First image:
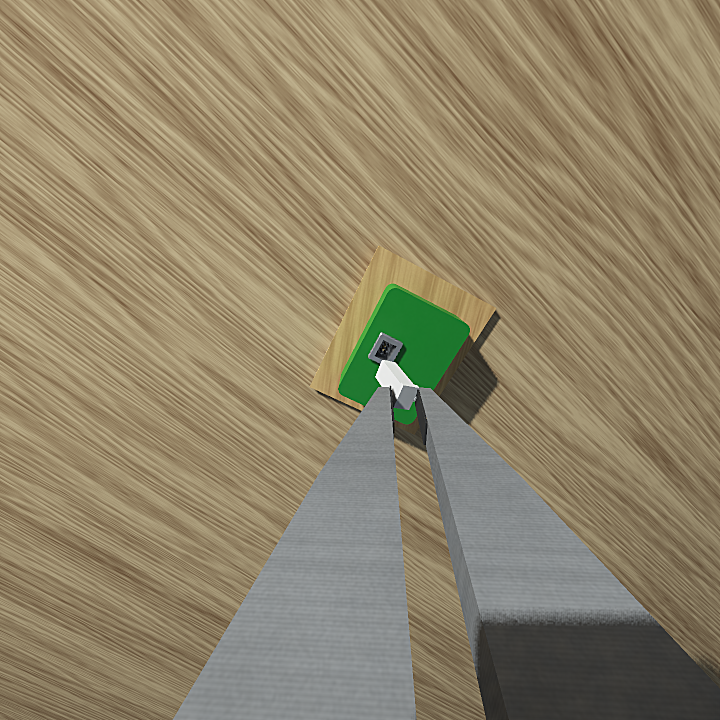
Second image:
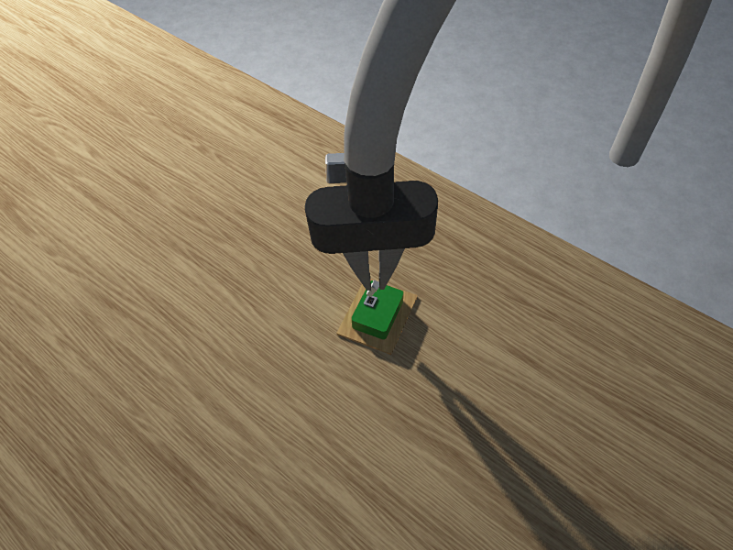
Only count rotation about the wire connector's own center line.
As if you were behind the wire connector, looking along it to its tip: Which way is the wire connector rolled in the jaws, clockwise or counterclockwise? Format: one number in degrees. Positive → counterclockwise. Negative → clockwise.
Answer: -21
